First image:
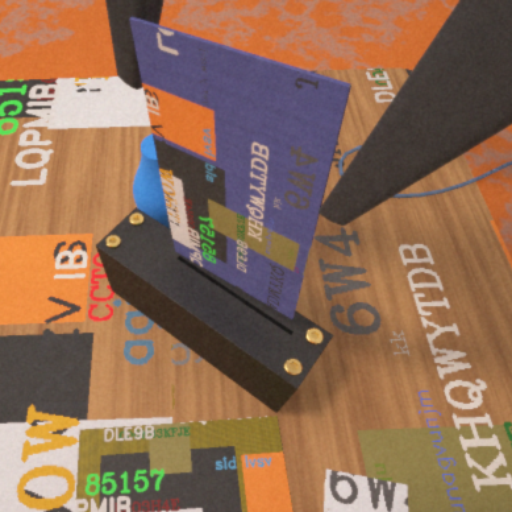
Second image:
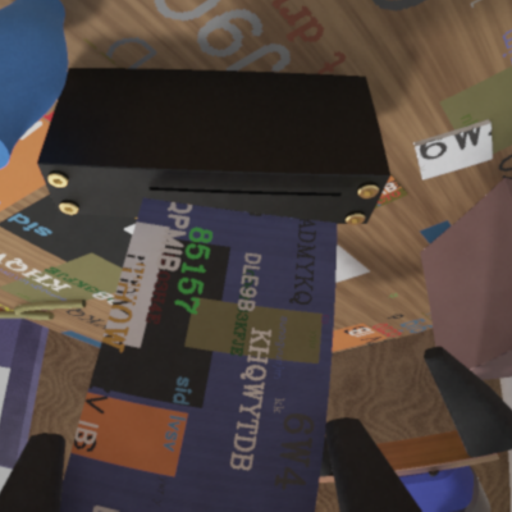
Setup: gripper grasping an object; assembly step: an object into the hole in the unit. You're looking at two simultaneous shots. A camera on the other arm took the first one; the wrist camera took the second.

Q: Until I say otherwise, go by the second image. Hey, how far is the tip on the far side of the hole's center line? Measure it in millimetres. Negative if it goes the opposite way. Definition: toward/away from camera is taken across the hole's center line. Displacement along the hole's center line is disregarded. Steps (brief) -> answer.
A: The second image: tip at [239, 211], hole at [246, 192]
The first image: tip at [230, 282], hole at [232, 293]
Let g be the gap along the axis, d the offset away from the second image's camera, and s the offset to the right in the second image
s ≈ -1.8 mm
In the second image it looks 5.3 mm out along the axis: 0.82 g + 0.57 d = 5.3
In the first image it looks 4.0 mm out along the axis: 0.48 g - 0.81 d - 0.34 s = 4.0
Solving: g = 6.6 mm, d = -0.2 mm
=> -0.2
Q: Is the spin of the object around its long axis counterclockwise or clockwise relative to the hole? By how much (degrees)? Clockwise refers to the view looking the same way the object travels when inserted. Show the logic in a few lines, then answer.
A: Across its tip, its midline runs from [148, 198] to [332, 222]
Matched to the hole, that would run from [148, 198] to [332, 222]
So it's rolled about 0°
=> 0°
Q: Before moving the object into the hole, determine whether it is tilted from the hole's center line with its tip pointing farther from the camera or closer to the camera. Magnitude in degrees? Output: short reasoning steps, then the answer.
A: If it were straight, the object would be seen about 58° from end-on
It's seen about 57° from end-on
Its rear end leans 58 - 57 = 1° closer to the camera, so its tip points farther from the camera
=> farther, 1°
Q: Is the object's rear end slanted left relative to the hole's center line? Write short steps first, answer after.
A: Tip at [239, 211]
50 mm back along its center line: [209, 393]
If it were straight, that would be at [235, 395]
The difference has a component of 25.9 px left
At about 4.45 px/mm, that's 25.9 / 4.45 = 5.8 mm
Its rear end leans asin(5.8 / 50) = 7° that way, so its tip points right
=> yes
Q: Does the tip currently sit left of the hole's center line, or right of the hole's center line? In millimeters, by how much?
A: left, 1.8 mm
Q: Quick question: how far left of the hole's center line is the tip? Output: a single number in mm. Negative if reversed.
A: 1.8
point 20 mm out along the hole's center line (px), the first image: [237, 266]
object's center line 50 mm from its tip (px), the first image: [228, 181]
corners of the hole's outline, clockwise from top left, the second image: [150, 186], [340, 192], [338, 196], [151, 190]
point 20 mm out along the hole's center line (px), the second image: [246, 255]
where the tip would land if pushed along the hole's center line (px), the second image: [239, 191]
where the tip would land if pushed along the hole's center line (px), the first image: [229, 290]
